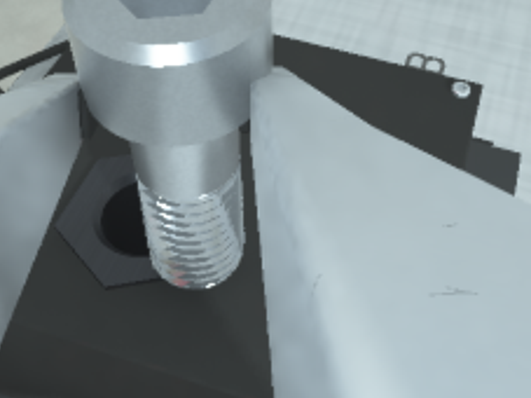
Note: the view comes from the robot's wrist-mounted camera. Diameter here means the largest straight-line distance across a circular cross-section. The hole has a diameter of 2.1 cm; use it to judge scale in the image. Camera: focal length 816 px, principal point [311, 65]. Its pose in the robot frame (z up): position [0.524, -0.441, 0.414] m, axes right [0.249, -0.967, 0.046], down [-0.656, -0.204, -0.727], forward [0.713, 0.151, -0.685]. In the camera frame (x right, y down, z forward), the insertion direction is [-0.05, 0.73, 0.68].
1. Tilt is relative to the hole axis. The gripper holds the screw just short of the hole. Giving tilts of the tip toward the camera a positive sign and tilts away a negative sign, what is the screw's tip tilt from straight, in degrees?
-3°
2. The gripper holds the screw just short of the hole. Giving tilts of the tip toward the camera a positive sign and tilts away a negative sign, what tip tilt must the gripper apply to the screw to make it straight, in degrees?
+3°
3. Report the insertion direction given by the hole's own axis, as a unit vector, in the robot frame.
[0.00, 0.00, -1.00]
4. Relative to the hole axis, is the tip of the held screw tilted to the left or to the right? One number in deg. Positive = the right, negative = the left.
1
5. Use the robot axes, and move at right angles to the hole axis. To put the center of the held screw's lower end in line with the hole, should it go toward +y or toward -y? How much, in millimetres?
15.4 mm +y
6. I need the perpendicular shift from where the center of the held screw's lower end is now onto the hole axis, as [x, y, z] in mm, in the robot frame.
[8.6, 15.4, 0.0]
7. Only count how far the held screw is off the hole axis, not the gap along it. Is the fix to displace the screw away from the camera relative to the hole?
Yes
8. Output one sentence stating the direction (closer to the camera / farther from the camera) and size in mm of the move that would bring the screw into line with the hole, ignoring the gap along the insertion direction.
Move it 14.7 mm farther from the camera.
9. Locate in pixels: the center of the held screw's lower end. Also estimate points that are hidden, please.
[197, 249]
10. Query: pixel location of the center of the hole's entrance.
[147, 211]
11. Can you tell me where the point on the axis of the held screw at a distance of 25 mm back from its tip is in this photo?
[189, 180]
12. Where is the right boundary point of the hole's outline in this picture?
[193, 204]
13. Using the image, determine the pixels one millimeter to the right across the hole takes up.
4.5
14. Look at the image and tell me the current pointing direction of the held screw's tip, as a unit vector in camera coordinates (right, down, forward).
[-0.04, 0.69, 0.72]
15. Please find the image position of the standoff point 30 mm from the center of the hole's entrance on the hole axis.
[133, 121]
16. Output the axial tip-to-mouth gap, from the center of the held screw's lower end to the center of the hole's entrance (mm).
3.6
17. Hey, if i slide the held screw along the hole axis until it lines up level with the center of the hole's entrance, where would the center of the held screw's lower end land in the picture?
[198, 259]
